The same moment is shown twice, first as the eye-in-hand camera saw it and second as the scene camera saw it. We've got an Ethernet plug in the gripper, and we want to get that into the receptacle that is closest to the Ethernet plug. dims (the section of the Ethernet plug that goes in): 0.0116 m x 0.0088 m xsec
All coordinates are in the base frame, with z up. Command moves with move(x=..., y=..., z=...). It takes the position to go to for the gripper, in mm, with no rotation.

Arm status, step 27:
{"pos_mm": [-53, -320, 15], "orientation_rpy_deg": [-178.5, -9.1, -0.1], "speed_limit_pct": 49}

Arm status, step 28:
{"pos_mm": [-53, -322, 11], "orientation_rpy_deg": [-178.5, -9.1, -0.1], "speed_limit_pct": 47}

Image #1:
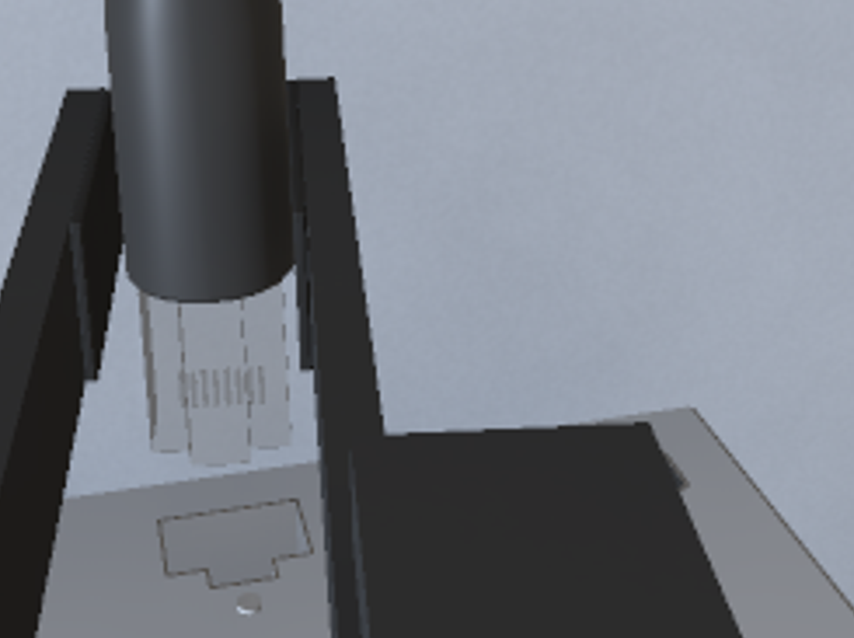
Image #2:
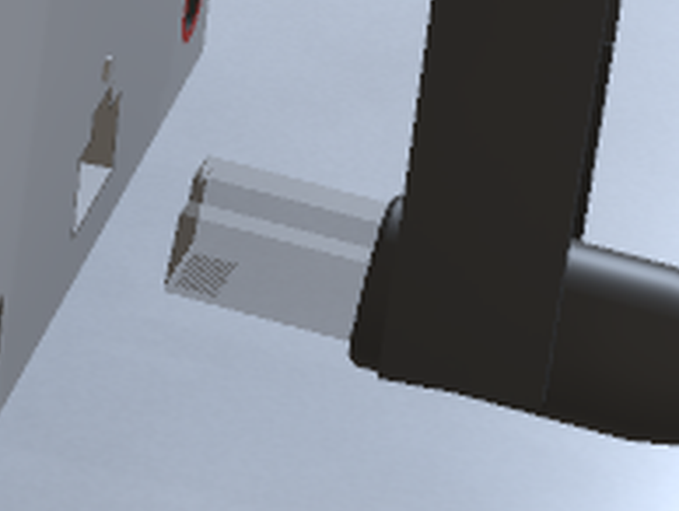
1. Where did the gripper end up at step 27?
[-53, -320, 15]
